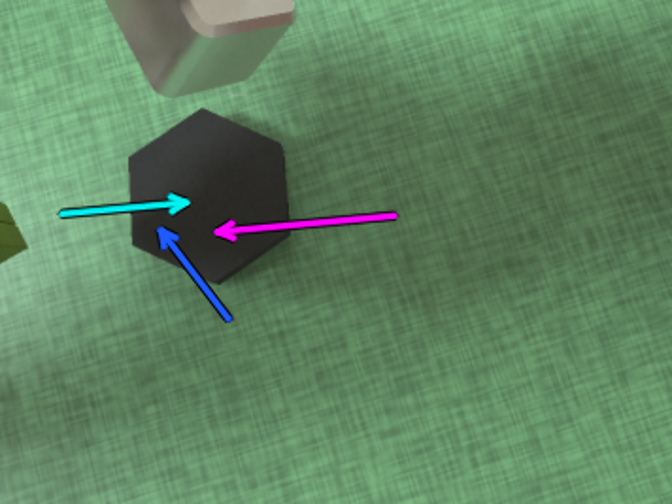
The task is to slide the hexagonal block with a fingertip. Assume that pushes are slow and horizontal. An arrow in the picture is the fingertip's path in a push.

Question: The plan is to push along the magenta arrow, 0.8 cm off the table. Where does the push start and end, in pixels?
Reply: From (394, 215) to (217, 231)

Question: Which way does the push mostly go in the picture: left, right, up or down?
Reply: left

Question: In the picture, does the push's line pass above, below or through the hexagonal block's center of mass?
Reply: Below it

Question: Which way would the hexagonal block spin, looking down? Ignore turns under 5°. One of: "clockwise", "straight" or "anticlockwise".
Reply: clockwise
